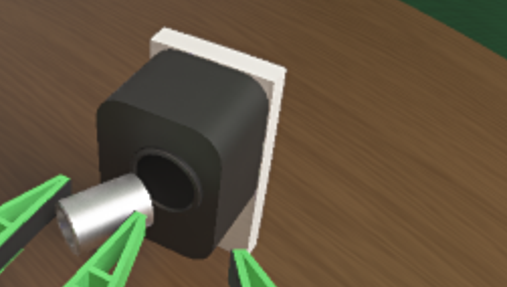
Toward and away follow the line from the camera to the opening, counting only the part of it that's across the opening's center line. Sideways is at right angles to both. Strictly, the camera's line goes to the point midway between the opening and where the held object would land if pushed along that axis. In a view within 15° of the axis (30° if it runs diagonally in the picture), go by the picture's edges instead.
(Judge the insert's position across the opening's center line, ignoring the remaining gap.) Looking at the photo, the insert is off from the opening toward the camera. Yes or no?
No
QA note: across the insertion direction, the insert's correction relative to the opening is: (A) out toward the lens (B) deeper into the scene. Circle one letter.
A
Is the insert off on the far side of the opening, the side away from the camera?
Yes
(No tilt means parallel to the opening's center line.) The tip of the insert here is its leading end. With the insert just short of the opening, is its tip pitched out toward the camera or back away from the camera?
Out toward the camera
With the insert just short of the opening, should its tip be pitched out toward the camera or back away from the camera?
Back away from the camera
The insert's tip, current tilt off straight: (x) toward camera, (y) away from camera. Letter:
x
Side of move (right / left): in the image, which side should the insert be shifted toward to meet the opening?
Right
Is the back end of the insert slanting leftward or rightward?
It slants leftward.
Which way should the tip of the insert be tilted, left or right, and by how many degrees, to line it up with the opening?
Left, 26 degrees
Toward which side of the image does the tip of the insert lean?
Right
